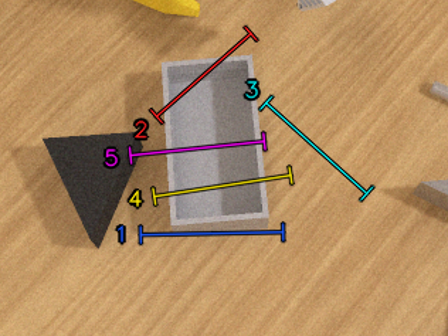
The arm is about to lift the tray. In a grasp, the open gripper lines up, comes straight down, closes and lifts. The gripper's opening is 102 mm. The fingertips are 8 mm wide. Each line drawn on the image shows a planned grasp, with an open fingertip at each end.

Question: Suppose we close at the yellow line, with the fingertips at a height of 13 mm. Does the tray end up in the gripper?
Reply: Yes.
